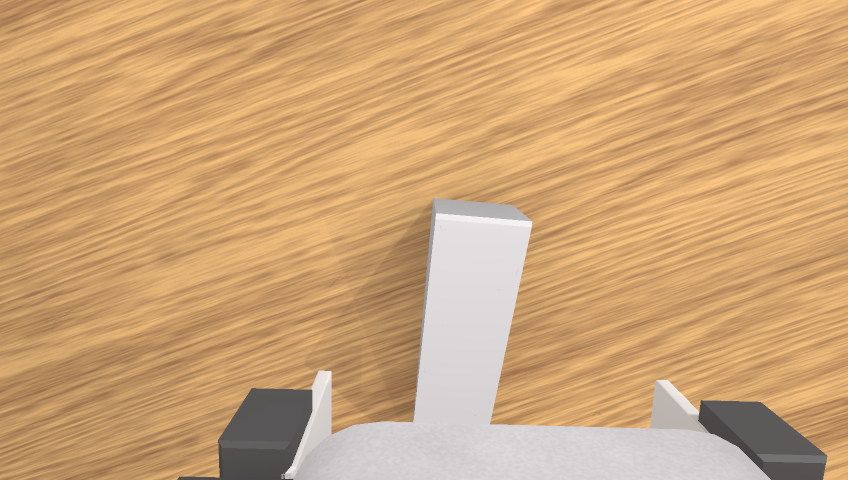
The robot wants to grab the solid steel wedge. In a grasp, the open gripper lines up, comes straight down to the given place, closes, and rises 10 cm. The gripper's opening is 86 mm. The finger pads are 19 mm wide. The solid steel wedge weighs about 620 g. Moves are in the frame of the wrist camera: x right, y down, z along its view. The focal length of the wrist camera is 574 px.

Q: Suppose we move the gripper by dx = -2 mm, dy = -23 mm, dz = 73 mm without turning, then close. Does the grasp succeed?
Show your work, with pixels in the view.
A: Open fingertips: (357, 291) and (573, 298)
Their height above the table: 12 mm
Way in: clear.
The fingers overlap it by 21 mm from their tips.
Width at the pads: 32 mm
Once gripped, the pads press on it head-on.
Weight: about 620 g
Center of mass: (466, 300), 2 mm horizontally from the middle of where it's gripped
The pads can hold that.
Answer: Yes.

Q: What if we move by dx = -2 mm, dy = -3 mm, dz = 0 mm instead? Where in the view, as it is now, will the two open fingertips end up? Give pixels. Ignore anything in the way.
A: (325, 389) and (644, 398)

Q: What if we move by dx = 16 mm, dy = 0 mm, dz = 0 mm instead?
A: (391, 402) and (709, 410)

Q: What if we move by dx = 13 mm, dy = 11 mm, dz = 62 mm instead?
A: (394, 385) and (620, 391)

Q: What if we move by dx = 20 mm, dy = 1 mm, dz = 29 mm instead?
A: (408, 378) and (675, 385)

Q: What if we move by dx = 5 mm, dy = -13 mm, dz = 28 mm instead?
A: (363, 336) and (632, 344)

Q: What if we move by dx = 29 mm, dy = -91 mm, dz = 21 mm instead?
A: (438, 86) and (717, 96)

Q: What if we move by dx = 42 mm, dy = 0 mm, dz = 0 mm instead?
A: (487, 402) and (804, 410)

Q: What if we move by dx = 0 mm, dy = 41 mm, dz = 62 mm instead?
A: (359, 465) and (587, 470)
